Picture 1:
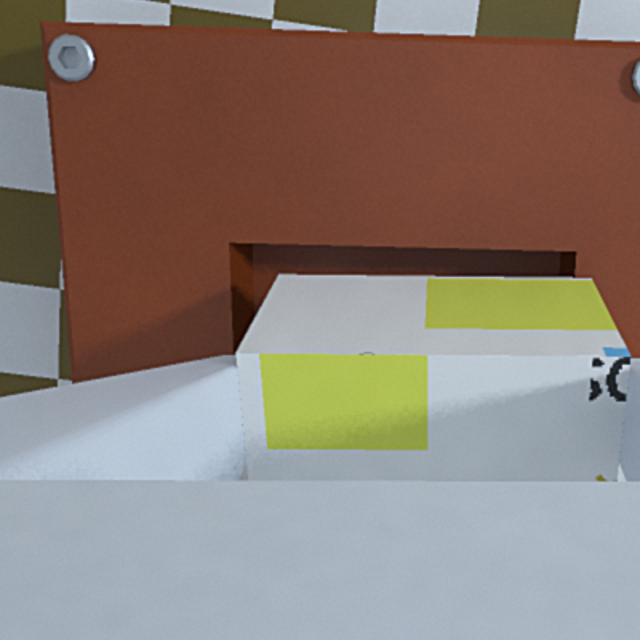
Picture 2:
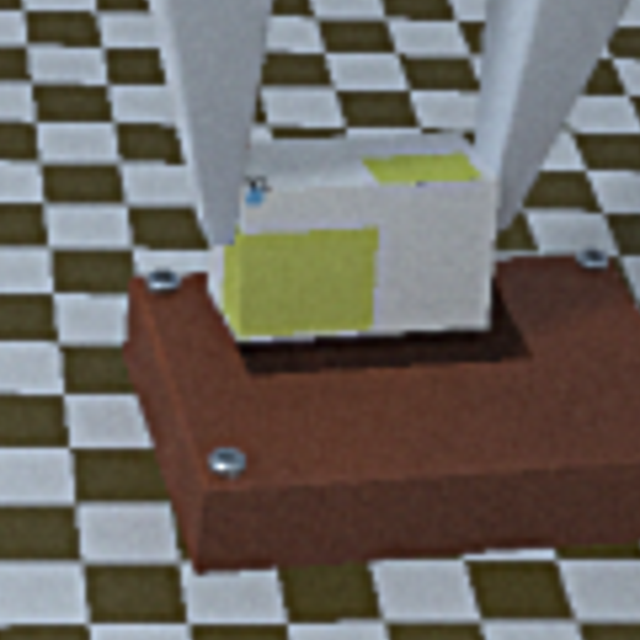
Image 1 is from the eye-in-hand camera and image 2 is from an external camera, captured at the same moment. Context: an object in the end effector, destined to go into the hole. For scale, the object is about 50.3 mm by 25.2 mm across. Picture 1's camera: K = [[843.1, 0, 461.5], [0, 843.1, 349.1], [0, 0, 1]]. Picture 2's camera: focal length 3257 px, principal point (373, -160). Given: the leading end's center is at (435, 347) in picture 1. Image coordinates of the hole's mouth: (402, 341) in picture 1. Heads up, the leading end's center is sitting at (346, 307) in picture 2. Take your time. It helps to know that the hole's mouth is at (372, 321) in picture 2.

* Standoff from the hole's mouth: 3 mm
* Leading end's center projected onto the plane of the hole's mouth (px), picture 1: (435, 342)
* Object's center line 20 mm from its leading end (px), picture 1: (434, 402)
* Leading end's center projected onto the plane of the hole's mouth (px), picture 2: (344, 322)
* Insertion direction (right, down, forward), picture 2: [-0.11, 0.90, 0.41]
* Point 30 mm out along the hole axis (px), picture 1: (394, 395)
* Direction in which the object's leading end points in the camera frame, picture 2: [-0.06, 0.96, 0.27]

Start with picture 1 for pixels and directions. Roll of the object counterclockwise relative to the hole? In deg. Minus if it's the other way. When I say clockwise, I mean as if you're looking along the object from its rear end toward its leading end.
1

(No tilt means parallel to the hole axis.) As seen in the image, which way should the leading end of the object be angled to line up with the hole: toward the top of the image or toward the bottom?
bottom

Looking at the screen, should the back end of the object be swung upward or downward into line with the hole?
upward
